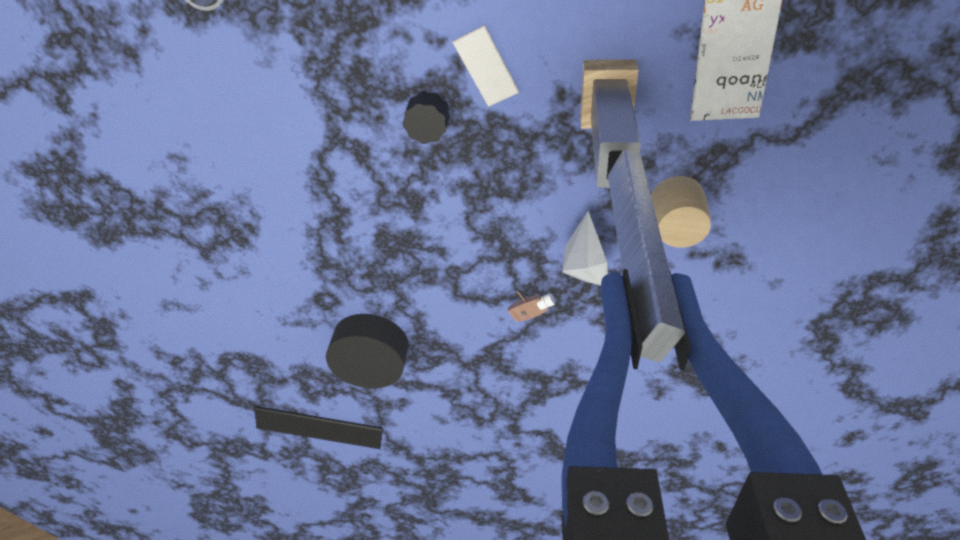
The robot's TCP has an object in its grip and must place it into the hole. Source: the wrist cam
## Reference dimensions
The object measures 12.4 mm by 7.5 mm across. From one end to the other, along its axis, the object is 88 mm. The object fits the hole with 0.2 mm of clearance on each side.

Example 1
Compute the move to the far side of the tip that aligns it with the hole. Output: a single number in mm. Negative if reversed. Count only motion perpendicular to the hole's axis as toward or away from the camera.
4.7

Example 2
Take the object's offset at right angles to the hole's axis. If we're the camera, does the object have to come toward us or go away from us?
away from us

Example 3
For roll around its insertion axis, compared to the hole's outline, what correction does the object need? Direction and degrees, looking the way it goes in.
Counterclockwise 24°

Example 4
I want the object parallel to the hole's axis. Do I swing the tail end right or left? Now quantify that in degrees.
left, 1°

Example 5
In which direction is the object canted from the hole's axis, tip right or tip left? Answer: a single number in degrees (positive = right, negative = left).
-1

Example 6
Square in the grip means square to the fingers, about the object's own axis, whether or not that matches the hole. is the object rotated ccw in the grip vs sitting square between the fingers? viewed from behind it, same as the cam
no

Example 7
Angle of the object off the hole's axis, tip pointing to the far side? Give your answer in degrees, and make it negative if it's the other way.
2

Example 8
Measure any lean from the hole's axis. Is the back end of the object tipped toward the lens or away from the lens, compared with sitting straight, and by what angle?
Toward the lens, 2°

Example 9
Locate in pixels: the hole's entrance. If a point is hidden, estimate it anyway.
(618, 165)

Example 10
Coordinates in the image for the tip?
(624, 167)

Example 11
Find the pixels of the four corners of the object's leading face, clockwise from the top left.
(623, 149), (642, 156), (625, 184), (606, 177)

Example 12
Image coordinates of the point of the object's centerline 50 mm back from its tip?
(641, 251)

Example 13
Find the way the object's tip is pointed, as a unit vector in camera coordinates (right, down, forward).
[0.08, -0.62, 0.78]

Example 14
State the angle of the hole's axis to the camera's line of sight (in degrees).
32°

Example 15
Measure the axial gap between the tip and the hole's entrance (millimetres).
9.1 mm

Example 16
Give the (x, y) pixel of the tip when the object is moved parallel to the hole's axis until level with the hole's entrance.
(622, 153)

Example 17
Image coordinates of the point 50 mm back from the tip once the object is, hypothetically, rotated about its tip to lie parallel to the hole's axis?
(638, 256)

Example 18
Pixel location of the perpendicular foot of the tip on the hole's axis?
(620, 179)
